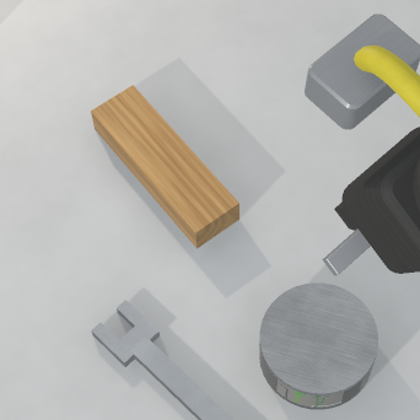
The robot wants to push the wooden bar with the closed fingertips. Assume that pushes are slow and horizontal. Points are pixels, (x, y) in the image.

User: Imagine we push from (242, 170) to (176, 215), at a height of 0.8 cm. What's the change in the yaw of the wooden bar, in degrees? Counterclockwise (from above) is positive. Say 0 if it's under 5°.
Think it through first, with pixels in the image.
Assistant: In the image, it goes mostly left.
The center of mass is at (164, 164).
The push's line passes below the center of mass.
Pushing left, below the center of mass, turns it clockwise.
Answer: -32
